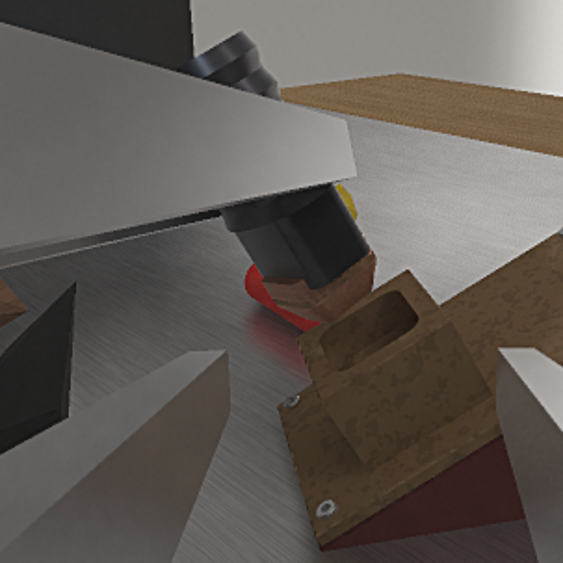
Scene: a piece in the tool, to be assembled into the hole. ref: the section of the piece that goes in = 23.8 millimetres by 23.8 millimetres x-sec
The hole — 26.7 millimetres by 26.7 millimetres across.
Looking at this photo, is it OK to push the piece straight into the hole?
No. Swing the piece's rear end 6.9° toward the viewer, pivoting on its tip. Roll it 22.2° clockwise, as seen from its rear end. Shift the piece 2.7 mm to the right. Then guide it straight in.
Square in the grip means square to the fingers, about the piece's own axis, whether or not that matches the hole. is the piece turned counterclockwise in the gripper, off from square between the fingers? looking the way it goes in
no
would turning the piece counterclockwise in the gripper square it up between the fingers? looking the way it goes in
yes
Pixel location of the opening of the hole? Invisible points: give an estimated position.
(367, 329)
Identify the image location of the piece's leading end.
(339, 303)
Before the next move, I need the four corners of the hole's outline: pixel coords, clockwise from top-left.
(316, 335), (396, 286), (423, 322), (335, 377)
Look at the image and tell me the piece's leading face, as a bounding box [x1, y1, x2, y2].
[303, 285, 375, 323]
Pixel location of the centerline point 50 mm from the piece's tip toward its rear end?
(237, 137)
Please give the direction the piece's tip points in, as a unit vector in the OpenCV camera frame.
[0.48, 0.81, 0.35]
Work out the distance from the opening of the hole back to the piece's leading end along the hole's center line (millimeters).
11.4 mm
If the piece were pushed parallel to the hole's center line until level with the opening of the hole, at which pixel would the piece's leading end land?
(359, 336)
